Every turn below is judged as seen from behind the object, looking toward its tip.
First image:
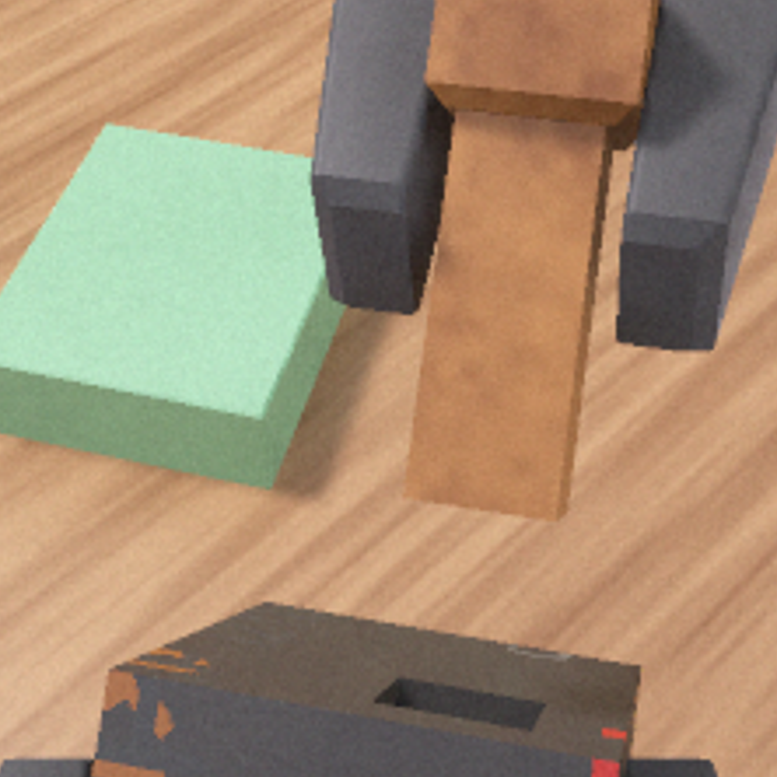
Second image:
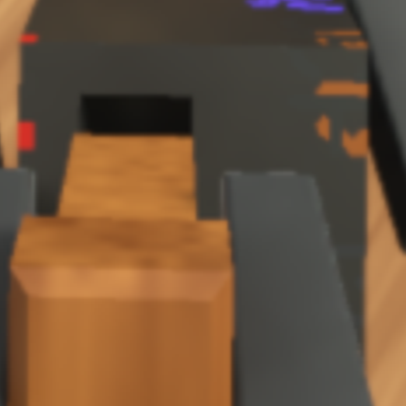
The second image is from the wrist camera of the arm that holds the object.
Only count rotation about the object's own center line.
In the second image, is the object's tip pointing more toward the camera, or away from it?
away
